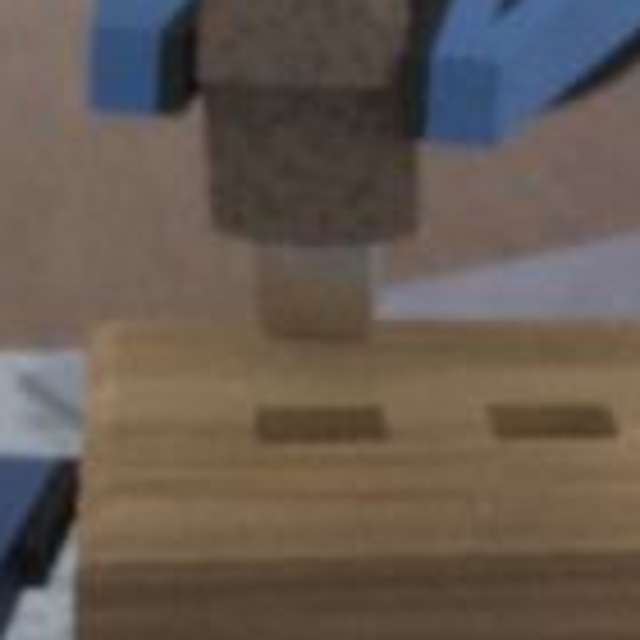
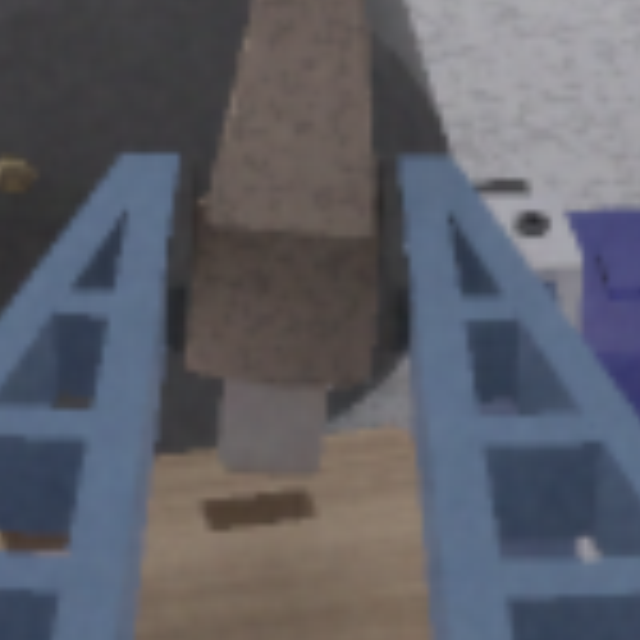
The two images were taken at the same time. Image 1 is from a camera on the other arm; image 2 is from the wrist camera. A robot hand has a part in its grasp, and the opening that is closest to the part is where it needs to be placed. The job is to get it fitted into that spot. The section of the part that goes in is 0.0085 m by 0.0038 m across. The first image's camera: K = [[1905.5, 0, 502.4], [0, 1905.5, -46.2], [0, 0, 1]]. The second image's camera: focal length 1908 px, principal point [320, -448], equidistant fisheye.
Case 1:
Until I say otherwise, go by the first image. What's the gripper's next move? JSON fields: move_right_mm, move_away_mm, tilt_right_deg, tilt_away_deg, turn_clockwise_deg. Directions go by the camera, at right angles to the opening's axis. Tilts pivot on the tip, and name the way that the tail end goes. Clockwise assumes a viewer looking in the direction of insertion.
{"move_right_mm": 0.5, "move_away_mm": -2.9, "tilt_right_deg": 6, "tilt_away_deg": 6, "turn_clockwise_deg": -14}
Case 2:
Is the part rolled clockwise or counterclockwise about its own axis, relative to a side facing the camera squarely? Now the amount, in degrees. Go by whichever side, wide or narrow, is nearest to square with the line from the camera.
Clockwise, 12 degrees
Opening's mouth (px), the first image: [321, 424]
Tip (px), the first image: [321, 328]
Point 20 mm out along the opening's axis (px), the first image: [339, 177]
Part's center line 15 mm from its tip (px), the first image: [311, 153]
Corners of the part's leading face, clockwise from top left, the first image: [278, 314], [372, 318], [366, 343], [269, 339]
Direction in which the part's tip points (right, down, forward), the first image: [0.01, 0.92, 0.40]
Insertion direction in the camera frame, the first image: [-0.09, 0.95, 0.29]
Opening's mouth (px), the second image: [259, 509]
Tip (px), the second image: [267, 467]
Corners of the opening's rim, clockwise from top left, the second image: [198, 501], [306, 487], [320, 516], [210, 532]
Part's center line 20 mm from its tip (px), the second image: [287, 250]
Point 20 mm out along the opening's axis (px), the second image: [255, 313]
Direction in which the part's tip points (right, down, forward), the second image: [-0.09, 1.00, -0.03]
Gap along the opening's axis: 6.3 mm
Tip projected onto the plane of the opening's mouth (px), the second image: [269, 527]
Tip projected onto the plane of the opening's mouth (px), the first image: [316, 403]
